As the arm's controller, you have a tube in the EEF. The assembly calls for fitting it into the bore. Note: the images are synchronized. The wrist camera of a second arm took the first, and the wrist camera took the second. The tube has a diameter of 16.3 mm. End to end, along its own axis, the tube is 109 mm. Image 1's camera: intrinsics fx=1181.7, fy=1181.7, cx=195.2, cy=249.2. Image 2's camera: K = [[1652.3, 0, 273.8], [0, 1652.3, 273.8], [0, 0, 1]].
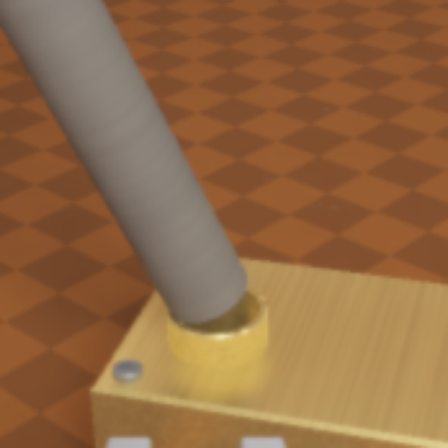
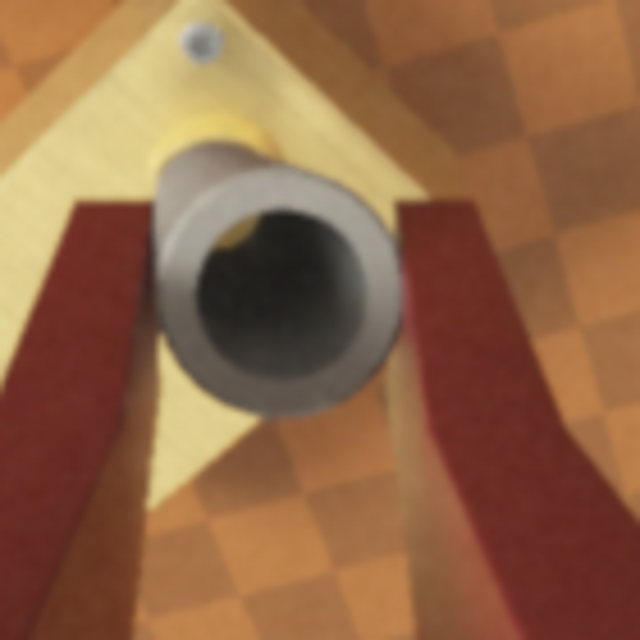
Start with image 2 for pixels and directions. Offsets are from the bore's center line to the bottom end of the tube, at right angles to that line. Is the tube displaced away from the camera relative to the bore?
No
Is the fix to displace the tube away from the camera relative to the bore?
Yes
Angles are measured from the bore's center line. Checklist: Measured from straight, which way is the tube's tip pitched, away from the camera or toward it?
The tip is pitched 23° away from the camera.
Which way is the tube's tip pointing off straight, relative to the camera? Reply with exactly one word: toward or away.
away
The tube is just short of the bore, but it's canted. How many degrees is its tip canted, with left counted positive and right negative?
+2°
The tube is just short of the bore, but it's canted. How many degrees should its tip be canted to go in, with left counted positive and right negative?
-2°
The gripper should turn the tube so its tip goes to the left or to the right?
So the tip goes to the right.
